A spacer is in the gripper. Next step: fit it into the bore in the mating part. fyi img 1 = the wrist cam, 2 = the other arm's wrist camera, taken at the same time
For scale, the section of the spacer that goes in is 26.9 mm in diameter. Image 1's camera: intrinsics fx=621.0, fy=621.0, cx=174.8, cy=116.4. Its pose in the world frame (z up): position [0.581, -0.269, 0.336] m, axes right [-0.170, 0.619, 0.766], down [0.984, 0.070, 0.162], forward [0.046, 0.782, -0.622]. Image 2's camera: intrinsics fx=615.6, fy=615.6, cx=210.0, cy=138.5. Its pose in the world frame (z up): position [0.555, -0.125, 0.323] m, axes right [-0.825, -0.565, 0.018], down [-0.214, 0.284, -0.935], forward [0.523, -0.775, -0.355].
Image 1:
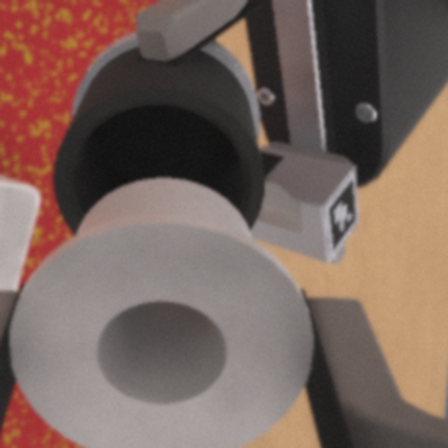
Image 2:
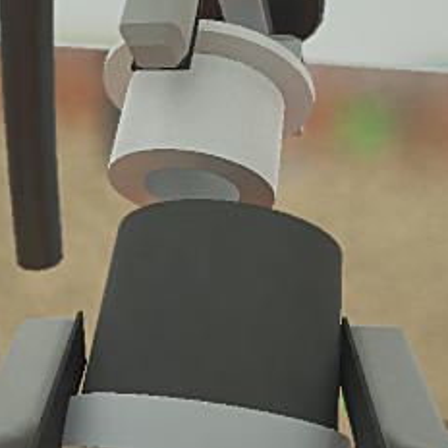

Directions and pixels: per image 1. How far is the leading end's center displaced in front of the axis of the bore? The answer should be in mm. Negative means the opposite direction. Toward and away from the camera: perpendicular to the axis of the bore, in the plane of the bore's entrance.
-6.8
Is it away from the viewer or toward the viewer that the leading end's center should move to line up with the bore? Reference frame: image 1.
toward
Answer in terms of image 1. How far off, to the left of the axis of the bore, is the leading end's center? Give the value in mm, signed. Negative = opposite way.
-1.9
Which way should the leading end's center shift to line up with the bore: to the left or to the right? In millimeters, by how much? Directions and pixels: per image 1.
left, 1.9 mm
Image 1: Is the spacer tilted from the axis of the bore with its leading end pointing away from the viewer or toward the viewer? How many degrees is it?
away, 1 deg
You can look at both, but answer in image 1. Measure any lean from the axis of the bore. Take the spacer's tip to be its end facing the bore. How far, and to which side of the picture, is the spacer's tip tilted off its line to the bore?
2° to the left
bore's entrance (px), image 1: (158, 187)
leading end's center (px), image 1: (164, 258)
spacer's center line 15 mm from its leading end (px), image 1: (162, 327)
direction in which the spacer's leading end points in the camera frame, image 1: [0.00, -0.37, 0.93]
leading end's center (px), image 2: (190, 190)
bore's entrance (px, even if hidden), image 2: (228, 249)
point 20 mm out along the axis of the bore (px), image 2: (242, 137)
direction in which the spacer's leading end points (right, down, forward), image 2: [-0.14, 0.86, -0.48]
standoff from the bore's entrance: 9.2 mm
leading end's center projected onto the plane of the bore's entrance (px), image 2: (181, 243)
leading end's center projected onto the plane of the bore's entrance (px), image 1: (166, 225)
